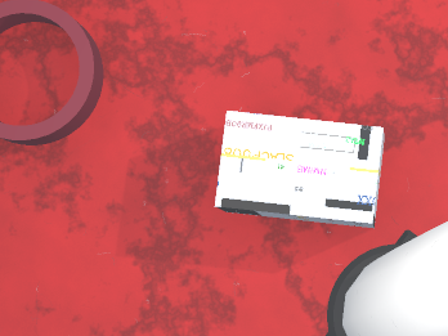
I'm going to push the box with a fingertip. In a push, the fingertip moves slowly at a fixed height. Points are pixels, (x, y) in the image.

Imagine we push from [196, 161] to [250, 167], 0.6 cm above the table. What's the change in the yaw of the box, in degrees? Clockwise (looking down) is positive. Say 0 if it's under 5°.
0

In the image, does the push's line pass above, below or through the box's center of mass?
Through it

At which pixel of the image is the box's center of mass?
[302, 170]

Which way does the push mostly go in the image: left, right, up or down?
right
